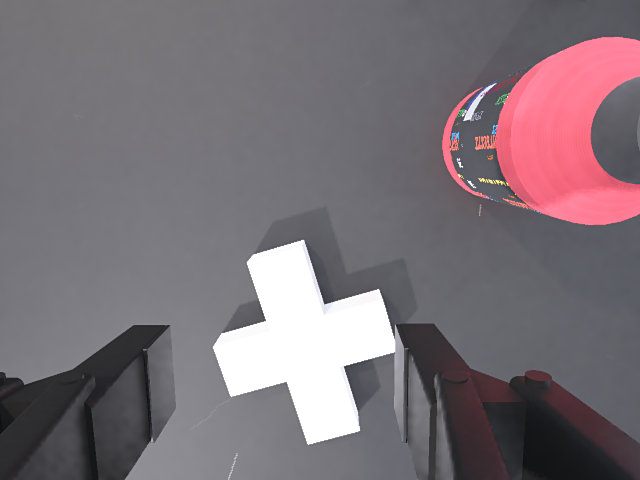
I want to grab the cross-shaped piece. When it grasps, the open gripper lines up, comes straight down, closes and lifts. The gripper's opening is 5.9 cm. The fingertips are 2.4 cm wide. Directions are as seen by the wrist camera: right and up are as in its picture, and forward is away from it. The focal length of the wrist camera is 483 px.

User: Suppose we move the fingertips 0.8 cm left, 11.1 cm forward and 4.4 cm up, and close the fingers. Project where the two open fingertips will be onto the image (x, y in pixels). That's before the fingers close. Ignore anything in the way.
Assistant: [224, 219] and [343, 218]

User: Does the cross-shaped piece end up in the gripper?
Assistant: No
